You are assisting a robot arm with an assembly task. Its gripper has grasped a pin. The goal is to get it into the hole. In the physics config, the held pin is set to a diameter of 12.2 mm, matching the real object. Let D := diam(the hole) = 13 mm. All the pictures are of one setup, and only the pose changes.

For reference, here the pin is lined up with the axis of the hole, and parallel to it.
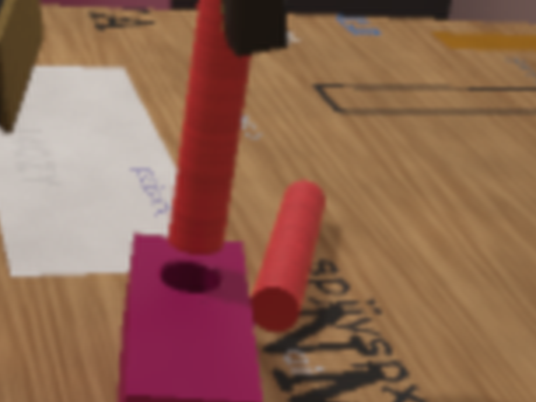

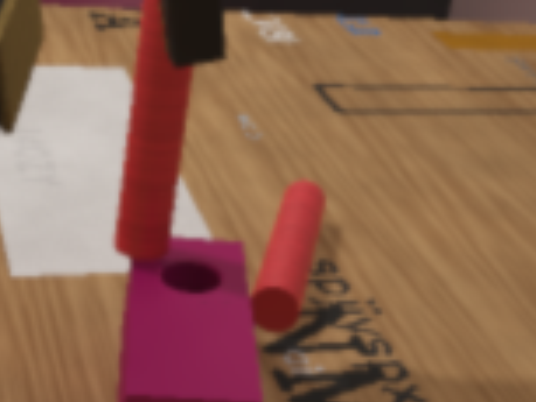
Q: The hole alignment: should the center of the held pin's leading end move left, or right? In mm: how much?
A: 11.4 mm right
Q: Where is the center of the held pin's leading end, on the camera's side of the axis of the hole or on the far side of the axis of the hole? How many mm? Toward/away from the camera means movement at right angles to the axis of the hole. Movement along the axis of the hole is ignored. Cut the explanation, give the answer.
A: 6.2 mm to the far side
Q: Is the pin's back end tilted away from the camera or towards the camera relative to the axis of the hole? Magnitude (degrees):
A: 0.0 degrees
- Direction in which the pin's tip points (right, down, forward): [-0.14, 0.96, 0.25]

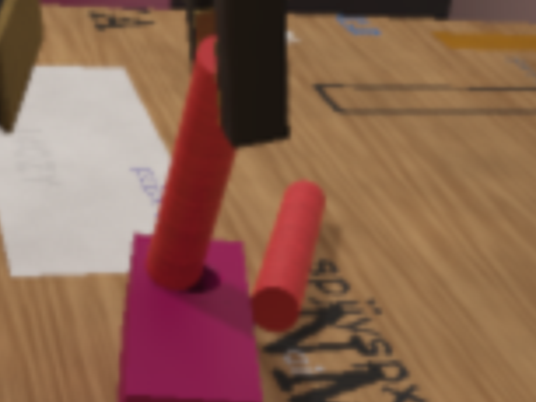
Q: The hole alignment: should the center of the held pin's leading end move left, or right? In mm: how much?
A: 3.9 mm right
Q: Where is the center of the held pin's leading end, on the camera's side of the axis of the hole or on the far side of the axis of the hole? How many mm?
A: 1.4 mm to the camera's side
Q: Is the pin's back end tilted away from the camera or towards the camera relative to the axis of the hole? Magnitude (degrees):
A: 21.0 degrees towards
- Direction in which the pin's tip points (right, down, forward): [-0.23, 0.79, 0.57]

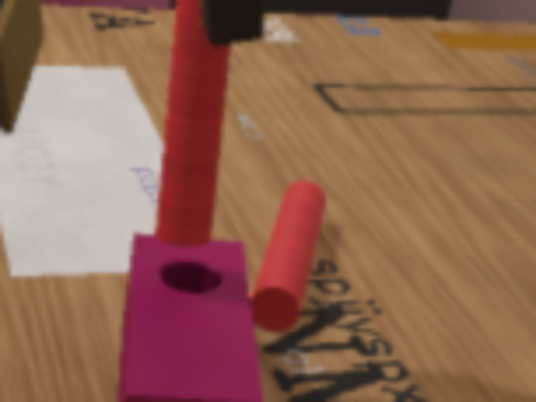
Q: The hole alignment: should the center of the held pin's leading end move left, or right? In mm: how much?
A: 2.8 mm right
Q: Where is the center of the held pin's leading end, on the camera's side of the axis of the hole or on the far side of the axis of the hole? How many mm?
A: 0.6 mm to the camera's side
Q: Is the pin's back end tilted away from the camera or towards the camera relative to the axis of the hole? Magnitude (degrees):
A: 7.4 degrees away
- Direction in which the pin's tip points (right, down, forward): [-0.10, 0.99, 0.12]

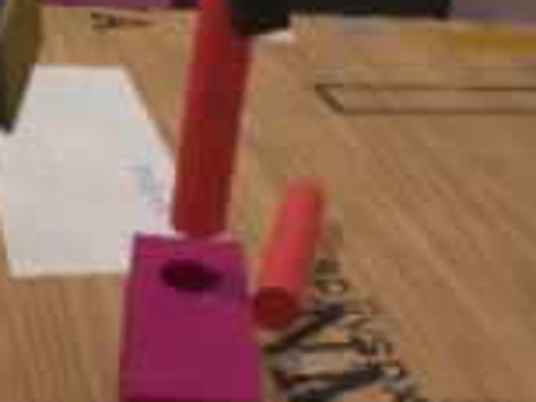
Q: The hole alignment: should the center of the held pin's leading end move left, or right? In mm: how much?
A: 0.2 mm right
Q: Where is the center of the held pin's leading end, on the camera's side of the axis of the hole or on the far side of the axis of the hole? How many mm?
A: 0.1 mm to the far side
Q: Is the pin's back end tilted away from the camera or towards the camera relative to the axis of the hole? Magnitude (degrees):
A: 0.1 degrees away
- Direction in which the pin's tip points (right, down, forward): [-0.15, 0.96, 0.25]

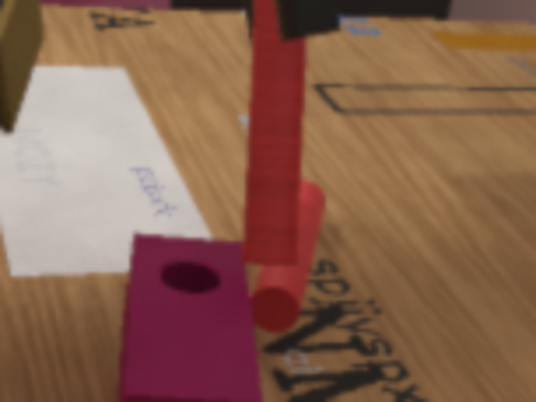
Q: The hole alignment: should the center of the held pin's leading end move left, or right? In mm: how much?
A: 16.3 mm left
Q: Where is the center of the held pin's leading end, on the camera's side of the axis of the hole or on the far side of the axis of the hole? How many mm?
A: 4.3 mm to the far side
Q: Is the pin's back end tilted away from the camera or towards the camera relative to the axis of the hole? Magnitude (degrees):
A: 24.2 degrees away
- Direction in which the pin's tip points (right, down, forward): [-0.04, 0.98, -0.17]

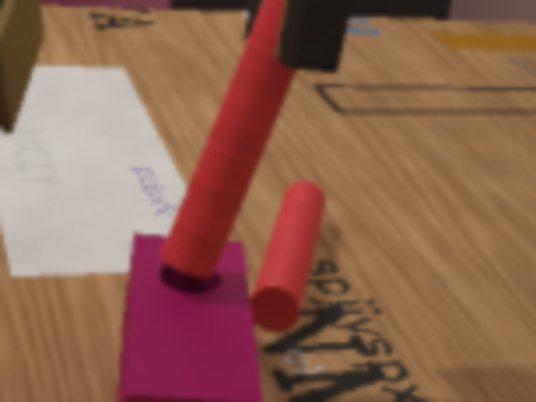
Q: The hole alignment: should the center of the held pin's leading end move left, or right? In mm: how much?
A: 1.2 mm right
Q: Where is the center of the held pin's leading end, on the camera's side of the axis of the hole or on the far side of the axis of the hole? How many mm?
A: 3.1 mm to the camera's side
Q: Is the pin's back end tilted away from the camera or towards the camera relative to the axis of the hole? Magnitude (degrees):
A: 14.4 degrees away
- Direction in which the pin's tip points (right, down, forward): [-0.38, 0.93, -0.01]

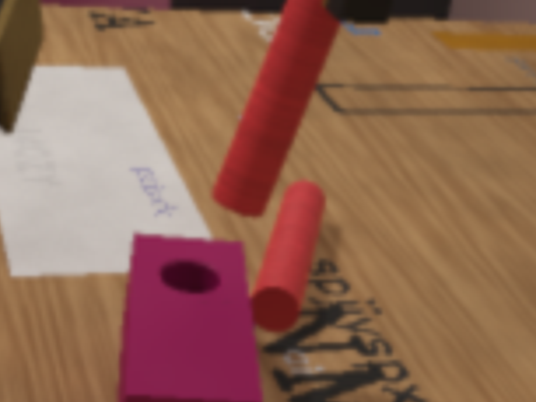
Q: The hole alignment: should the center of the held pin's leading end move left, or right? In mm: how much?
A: 7.7 mm left
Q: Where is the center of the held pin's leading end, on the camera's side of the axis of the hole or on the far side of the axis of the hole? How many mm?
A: 2.3 mm to the far side
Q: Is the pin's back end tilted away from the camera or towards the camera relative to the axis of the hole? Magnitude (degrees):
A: 4.1 degrees away
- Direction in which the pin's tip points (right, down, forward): [-0.36, 0.92, 0.17]
